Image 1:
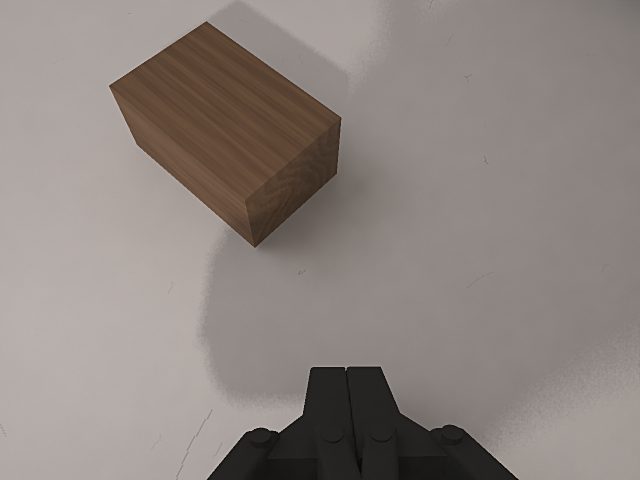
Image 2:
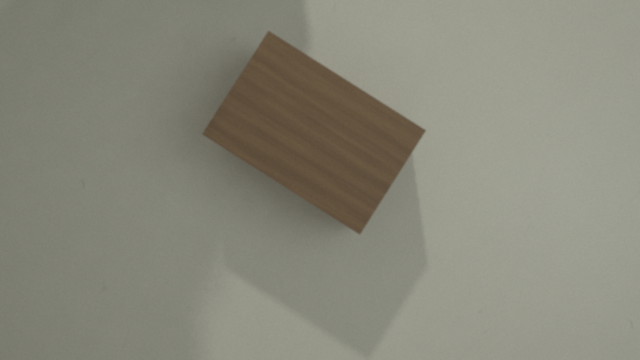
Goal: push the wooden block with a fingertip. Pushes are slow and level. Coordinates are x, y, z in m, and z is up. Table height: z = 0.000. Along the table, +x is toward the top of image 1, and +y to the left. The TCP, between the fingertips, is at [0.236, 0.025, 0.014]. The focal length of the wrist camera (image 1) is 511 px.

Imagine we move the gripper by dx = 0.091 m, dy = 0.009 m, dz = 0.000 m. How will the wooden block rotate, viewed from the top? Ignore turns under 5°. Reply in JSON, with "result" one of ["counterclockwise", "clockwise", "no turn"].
{"result": "counterclockwise"}

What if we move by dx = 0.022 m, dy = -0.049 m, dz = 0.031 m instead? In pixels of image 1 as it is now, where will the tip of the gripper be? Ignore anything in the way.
[553, 280]

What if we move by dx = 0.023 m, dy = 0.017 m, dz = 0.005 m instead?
[283, 309]

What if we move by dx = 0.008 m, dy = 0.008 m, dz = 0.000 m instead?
[317, 369]
